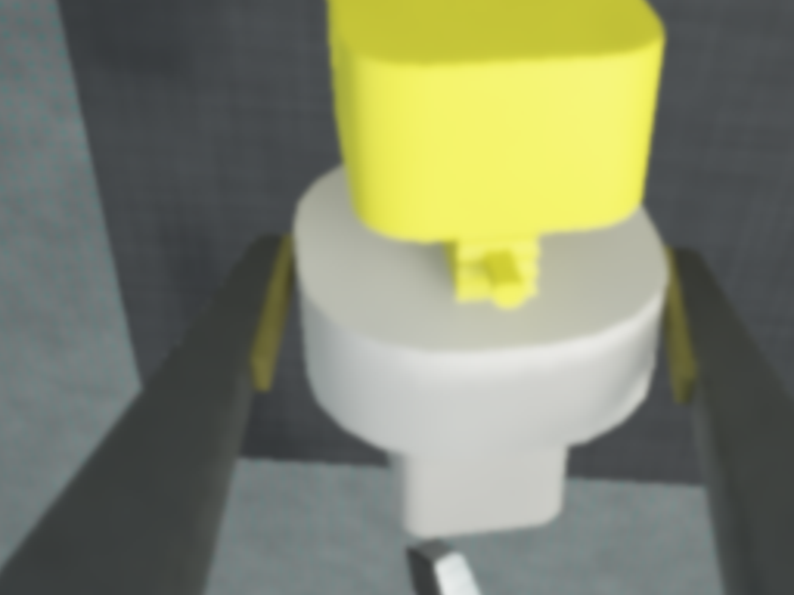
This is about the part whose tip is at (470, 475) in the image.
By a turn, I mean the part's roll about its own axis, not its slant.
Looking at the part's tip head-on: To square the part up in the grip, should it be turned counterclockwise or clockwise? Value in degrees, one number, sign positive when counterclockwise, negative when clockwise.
11
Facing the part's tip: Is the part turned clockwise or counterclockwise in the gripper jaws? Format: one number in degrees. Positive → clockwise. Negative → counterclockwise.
11
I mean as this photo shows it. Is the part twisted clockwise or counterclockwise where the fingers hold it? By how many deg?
Counterclockwise, 11°
